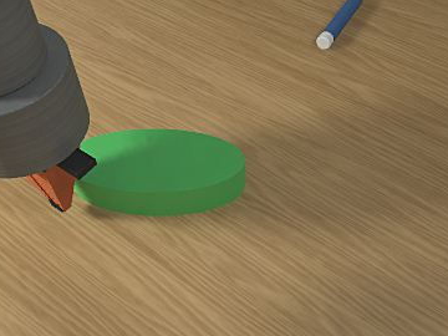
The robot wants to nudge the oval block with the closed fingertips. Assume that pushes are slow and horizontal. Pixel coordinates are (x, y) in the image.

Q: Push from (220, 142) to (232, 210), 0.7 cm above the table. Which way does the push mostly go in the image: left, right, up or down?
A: down

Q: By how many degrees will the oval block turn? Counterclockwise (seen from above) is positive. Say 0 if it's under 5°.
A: -36
